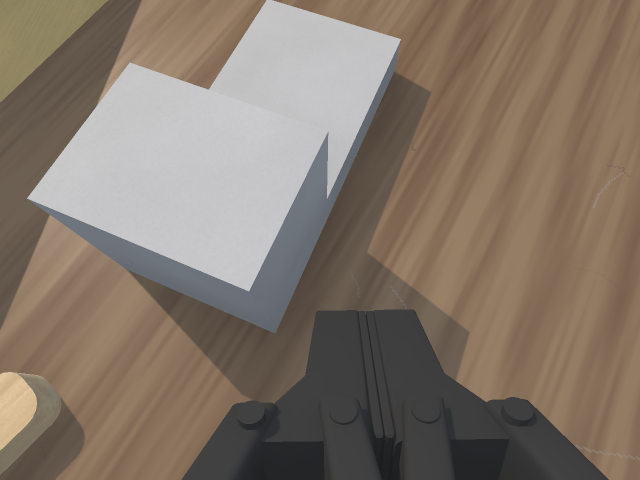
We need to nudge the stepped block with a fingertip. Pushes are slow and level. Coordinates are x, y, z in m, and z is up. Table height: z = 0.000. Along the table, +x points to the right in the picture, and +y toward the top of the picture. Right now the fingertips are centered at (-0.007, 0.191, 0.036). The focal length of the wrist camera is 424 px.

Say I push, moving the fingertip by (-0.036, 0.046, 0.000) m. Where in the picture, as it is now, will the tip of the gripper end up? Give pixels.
(230, 178)

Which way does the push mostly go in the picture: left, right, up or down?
up

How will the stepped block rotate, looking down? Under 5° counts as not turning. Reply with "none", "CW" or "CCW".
CW
